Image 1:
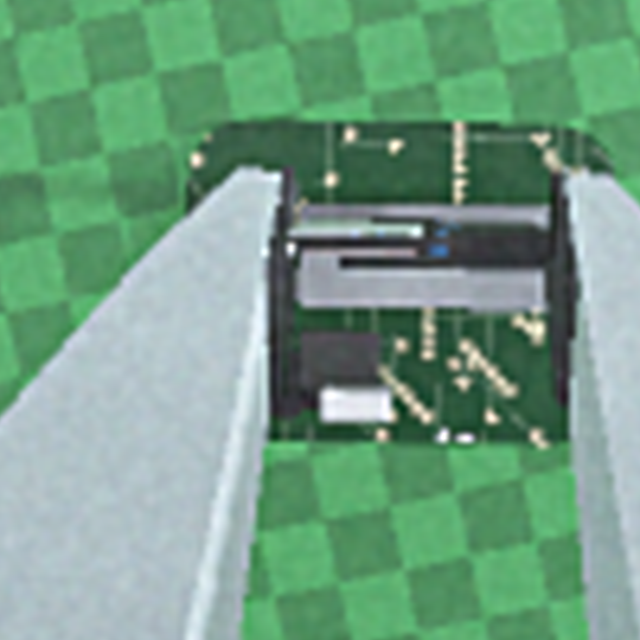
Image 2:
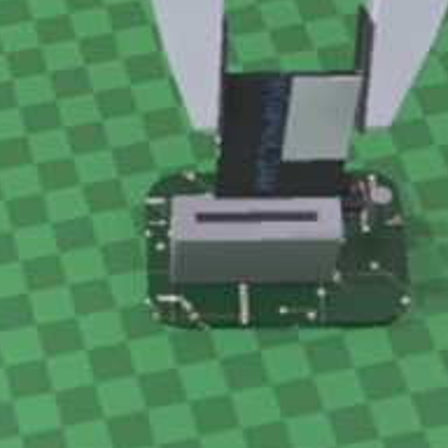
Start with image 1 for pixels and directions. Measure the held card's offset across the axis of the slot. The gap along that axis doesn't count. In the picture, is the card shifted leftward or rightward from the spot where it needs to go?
It's shifted leftward.
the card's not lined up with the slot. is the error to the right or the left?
to the left
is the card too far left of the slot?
yes
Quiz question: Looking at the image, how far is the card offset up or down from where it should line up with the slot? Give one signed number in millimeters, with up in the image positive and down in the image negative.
+4 mm
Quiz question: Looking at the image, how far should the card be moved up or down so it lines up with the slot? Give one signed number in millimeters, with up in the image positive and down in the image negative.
-4 mm
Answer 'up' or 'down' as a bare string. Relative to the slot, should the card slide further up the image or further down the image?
down
